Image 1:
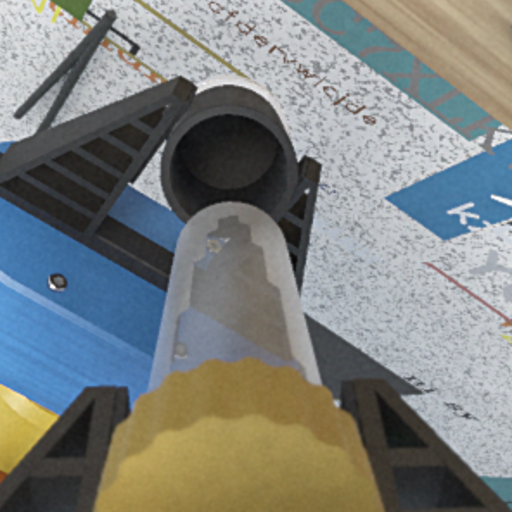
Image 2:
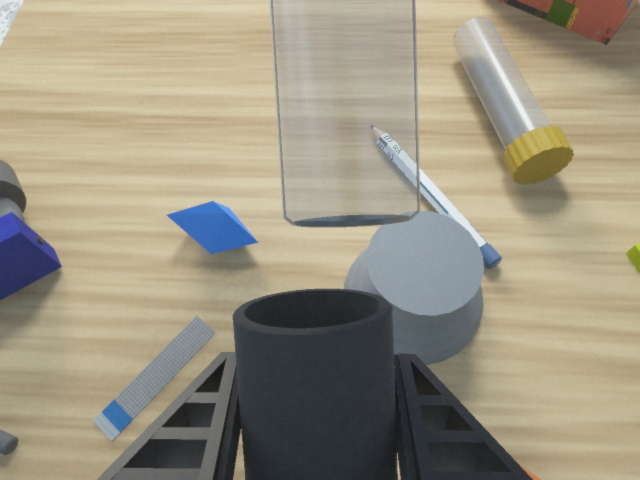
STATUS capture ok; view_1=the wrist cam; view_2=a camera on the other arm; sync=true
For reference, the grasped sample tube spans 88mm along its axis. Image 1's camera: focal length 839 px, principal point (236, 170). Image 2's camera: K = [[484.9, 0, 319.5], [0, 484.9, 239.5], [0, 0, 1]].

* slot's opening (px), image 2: (312, 306)
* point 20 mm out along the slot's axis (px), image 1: (229, 195)
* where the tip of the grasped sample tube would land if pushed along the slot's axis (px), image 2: (355, 322)
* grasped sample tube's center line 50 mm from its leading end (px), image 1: (234, 367)
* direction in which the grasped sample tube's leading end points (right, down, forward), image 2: [0.05, 0.99, 0.13]
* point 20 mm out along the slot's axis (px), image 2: (306, 195)
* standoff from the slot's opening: 16 mm
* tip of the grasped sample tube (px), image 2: (351, 220)
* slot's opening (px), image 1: (229, 172)
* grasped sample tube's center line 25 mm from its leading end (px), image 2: (344, 51)
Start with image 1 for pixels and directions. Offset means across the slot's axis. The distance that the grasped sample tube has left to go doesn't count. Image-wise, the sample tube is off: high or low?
Low
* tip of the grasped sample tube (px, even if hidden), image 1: (231, 254)
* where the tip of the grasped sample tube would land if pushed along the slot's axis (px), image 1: (230, 231)
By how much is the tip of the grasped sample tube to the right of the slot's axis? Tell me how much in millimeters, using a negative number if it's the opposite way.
0
